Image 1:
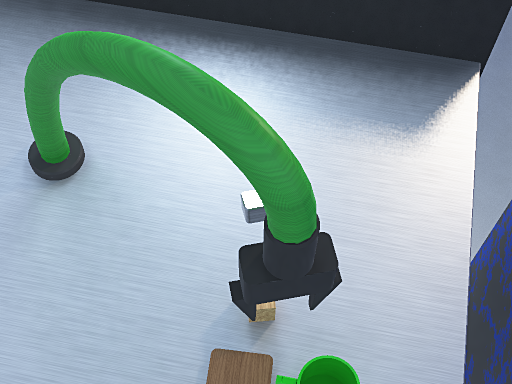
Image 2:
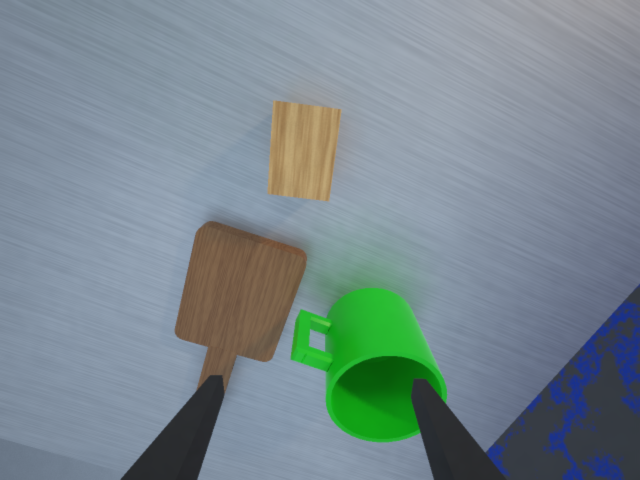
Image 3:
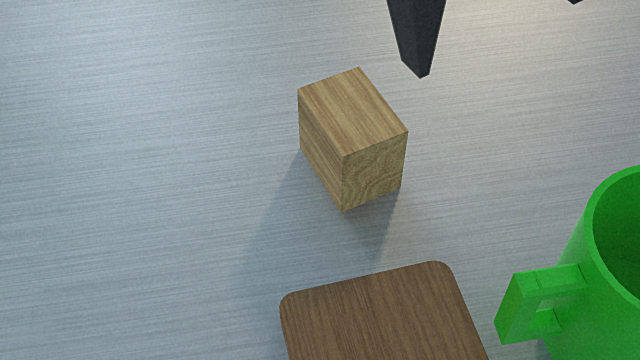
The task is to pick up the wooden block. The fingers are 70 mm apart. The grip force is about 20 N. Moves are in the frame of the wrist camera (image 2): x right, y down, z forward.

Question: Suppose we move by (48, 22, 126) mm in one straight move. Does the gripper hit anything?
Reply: Yes

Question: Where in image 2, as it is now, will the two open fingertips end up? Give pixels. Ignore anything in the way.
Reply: (336, 337) and (427, 339)

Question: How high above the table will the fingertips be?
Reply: 40 mm
